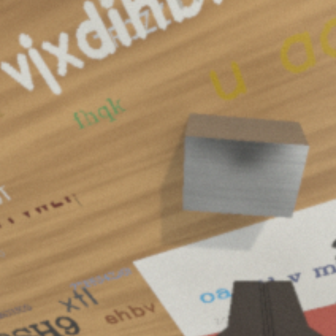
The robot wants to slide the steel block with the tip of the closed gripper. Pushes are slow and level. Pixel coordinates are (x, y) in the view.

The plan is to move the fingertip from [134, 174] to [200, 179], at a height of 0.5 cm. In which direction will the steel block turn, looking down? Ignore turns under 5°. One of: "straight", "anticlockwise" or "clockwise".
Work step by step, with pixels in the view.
In the view, it goes mostly right.
The center of mass is at [241, 165]. Projected to the push's height, it's at [240, 158].
The push's line passes below the center of mass.
Pushing right, below the center of mass, turns it counterclockwise.
Answer: anticlockwise
